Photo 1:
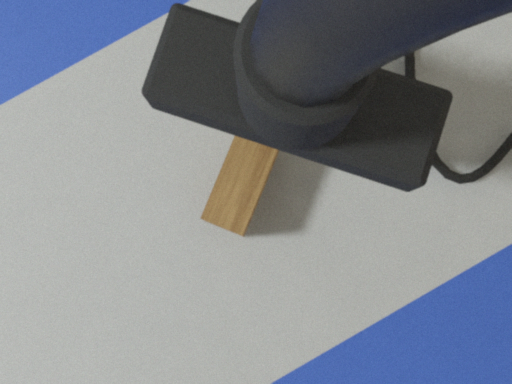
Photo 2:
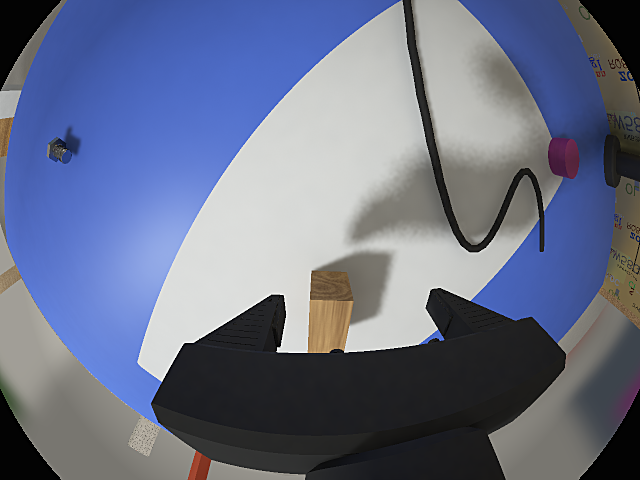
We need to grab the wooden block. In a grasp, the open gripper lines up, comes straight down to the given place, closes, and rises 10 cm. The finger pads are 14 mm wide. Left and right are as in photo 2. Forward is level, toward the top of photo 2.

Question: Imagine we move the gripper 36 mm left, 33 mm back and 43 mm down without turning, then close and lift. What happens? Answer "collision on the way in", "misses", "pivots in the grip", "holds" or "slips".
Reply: holds

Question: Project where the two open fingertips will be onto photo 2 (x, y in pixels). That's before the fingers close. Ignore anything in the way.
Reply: (252, 302) and (354, 302)

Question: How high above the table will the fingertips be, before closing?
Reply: 6 mm
